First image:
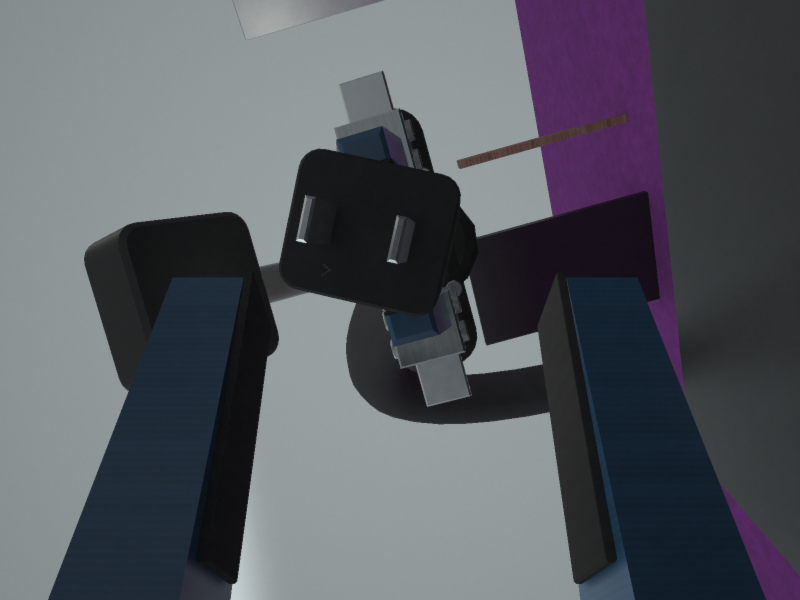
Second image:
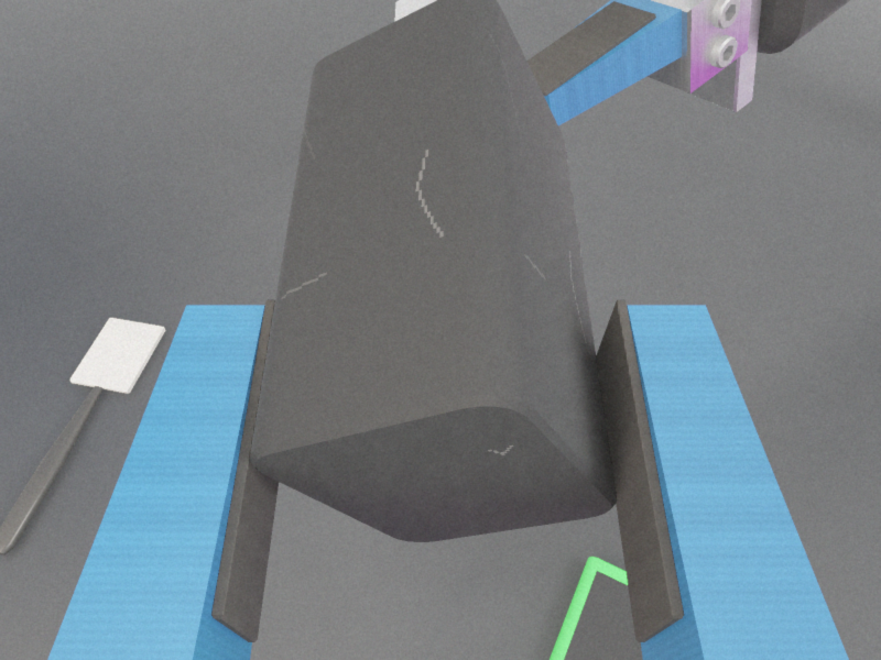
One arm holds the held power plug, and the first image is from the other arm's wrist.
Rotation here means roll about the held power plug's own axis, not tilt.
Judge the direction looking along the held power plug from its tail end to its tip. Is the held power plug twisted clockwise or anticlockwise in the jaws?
Anticlockwise
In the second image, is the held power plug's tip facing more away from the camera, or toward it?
Away
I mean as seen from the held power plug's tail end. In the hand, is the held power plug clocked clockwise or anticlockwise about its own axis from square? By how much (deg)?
Anticlockwise, 28°
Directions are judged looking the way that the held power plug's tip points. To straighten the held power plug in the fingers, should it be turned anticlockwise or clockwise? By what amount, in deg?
Clockwise, 28°
